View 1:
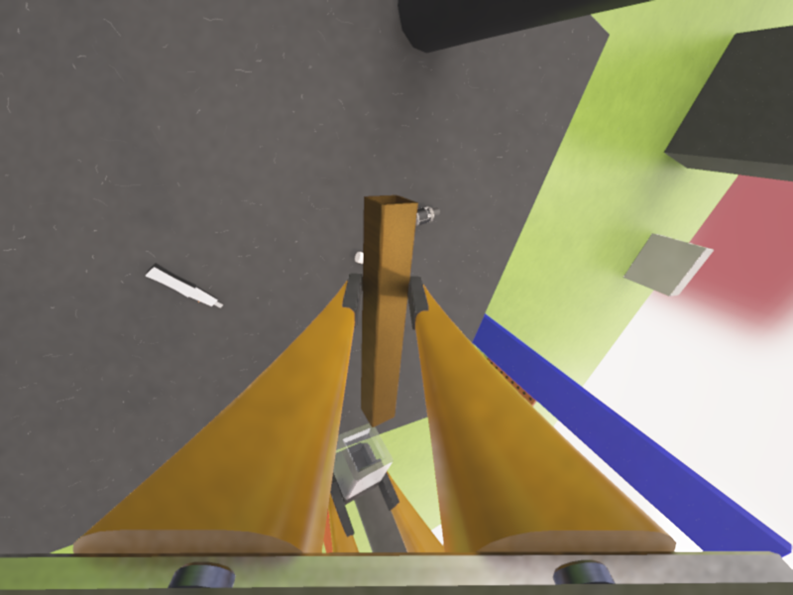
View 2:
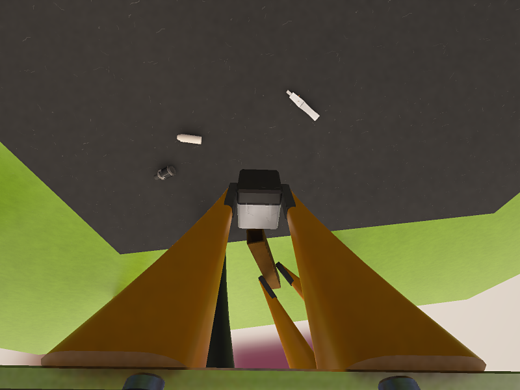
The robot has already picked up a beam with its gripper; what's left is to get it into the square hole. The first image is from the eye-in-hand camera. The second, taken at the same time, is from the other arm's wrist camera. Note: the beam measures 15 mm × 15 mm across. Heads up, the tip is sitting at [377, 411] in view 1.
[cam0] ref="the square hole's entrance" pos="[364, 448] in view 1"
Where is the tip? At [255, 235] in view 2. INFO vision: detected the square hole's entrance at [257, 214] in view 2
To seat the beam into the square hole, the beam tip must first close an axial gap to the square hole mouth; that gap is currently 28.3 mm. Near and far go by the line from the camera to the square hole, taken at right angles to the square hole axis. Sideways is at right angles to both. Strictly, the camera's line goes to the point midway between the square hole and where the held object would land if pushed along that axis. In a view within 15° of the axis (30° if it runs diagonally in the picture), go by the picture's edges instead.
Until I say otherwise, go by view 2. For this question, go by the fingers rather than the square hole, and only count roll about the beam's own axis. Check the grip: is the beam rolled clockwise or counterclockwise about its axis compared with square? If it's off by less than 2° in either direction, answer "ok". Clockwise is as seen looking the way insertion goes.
Counterclockwise
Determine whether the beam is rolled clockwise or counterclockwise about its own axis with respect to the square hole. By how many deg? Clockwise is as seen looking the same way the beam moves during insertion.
3° clockwise
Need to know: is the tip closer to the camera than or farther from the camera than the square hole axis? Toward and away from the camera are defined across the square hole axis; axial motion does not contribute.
Farther
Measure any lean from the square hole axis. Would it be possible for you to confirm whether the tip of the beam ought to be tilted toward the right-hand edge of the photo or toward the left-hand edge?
It ought to be tilted toward the right-hand edge.
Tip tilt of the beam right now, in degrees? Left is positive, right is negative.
+13°
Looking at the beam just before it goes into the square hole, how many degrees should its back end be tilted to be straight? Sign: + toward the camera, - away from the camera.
+9°
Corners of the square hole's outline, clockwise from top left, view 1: [346, 441], [369, 431], [383, 456], [359, 468]
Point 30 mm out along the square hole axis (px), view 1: [380, 417]
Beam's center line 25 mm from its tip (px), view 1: [379, 380]
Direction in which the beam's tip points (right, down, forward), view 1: [-0.06, 0.87, 0.49]
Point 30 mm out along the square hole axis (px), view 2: [256, 241]
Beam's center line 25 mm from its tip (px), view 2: [260, 249]
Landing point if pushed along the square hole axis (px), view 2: [256, 210]
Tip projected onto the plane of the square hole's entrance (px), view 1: [362, 440]
